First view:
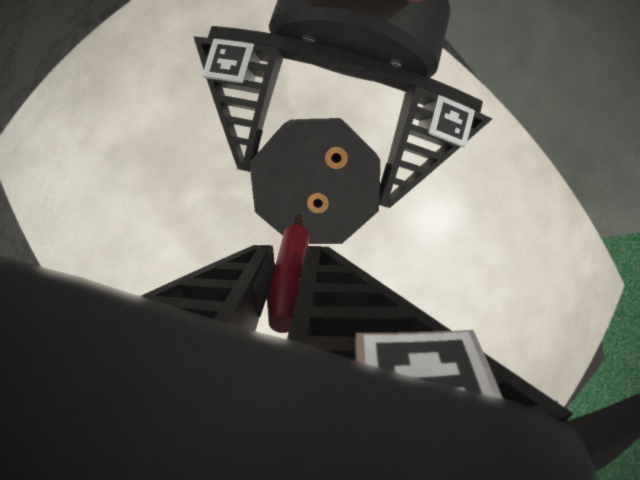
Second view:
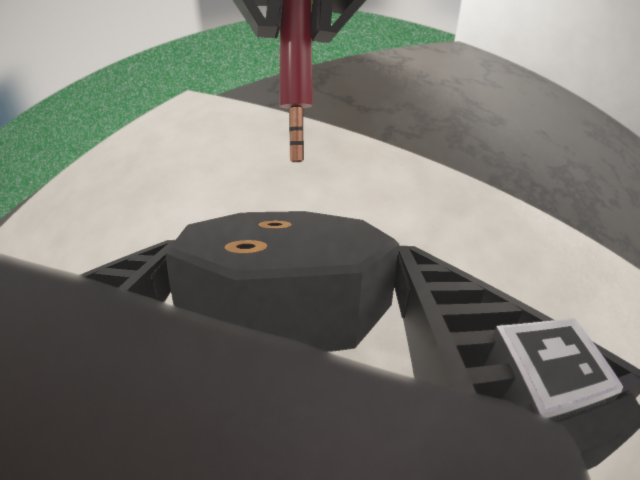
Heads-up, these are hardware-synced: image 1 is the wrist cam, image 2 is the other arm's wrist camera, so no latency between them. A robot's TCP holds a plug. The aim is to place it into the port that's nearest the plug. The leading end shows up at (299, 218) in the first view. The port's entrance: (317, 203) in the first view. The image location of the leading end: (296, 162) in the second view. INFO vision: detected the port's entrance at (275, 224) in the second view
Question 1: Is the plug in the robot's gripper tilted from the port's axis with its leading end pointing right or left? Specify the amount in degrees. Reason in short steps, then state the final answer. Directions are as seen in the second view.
Leading end at (296, 162)
30 mm back along its center line: (295, 45)
If it were straight, that would be at (301, 45)
The difference has a component of 5.6 px left
At about 4.06 px/mm, that's 5.6 / 4.06 = 1.4 mm
Its rear end leans asin(1.4 / 30) = 3° that way, so its leading end points right
Answer: 3° right

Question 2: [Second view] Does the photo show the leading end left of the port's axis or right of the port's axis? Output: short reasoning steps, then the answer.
Leading end at (296, 162), port at (275, 224)
Gap along the axis ≈ 15.6 mm
Pushed straight in, it lands at (295, 224)
Its miss has a component of 20.8 px right
Scale that way ≈ 3.95 px/mm
Offset = 20.8 / 3.95 = 5.3 mm
Answer: Right

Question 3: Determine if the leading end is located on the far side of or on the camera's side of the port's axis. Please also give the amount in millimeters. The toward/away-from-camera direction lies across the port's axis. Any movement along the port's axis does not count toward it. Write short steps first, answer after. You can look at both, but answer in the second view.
The second view: leading end at (296, 162), port at (275, 224)
The first view: leading end at (299, 218), port at (317, 203)
Let g be the gap along the axis, d the offset away from the second view's camera, and s the offset to the right in the second view
s ≈ 5.3 mm
In the second view it looks 15.2 mm out along the axis: 0.97 g + 0.23 d - 0.01 s = 15.2
In the first view it looks 6.2 mm out along the axis: 0.35 g + 0.93 d + 0.08 s = 6.2
Solving: g = 15.6 mm, d = 0.3 mm
Answer: 0.3 mm to the far side
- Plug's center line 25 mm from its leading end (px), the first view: (292, 255)
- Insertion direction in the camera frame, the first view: [0.05, -0.46, 0.89]
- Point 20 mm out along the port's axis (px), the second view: (275, 144)
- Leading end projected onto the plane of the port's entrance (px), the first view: (304, 202)

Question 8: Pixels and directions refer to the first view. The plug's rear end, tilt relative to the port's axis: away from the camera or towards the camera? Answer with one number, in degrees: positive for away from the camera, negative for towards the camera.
0

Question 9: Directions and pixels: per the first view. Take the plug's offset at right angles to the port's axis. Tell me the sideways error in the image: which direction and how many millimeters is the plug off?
Left, 5.2 mm

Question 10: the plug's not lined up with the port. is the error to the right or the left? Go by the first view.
to the left
